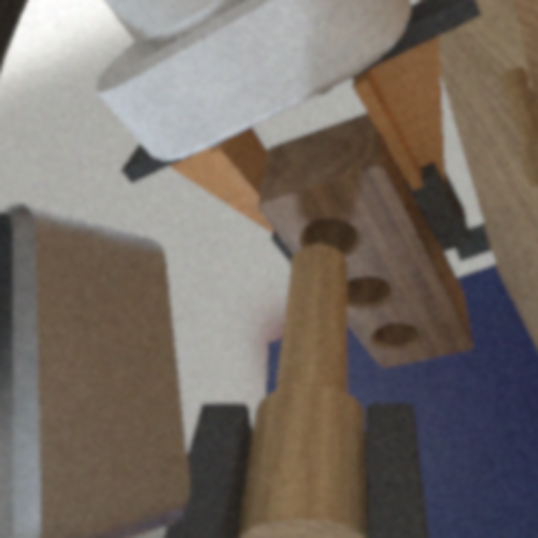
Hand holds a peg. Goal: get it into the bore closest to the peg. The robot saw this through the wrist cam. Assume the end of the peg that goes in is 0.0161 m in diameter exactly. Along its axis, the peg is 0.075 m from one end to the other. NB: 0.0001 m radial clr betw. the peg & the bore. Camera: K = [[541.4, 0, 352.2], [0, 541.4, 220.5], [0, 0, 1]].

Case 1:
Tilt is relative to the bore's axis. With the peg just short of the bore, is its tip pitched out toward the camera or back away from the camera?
Back away from the camera

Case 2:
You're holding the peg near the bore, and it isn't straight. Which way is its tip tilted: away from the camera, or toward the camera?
away

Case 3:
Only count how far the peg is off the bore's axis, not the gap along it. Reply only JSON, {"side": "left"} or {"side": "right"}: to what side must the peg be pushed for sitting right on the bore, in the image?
{"side": "right"}

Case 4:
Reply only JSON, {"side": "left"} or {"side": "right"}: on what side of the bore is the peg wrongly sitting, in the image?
{"side": "left"}

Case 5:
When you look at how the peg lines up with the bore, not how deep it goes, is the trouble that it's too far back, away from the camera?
Yes
